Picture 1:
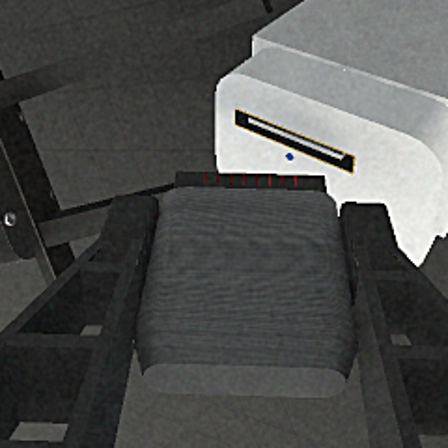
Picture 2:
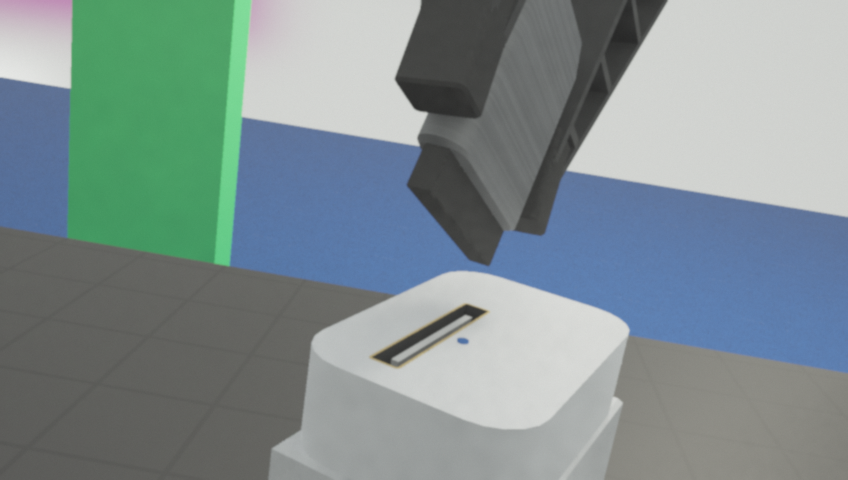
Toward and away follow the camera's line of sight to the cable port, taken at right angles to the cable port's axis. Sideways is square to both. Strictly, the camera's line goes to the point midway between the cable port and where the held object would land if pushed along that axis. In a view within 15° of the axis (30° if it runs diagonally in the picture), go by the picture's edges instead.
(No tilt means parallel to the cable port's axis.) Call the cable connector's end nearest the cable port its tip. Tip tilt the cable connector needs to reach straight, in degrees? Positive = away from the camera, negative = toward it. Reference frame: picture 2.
+30.0°
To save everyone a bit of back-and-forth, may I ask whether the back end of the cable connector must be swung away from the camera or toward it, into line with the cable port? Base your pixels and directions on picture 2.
Toward
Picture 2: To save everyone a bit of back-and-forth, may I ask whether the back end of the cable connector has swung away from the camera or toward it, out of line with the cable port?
Away
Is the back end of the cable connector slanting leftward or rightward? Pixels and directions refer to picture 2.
It slants rightward.
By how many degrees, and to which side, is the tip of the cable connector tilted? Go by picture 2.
13.1° to the left
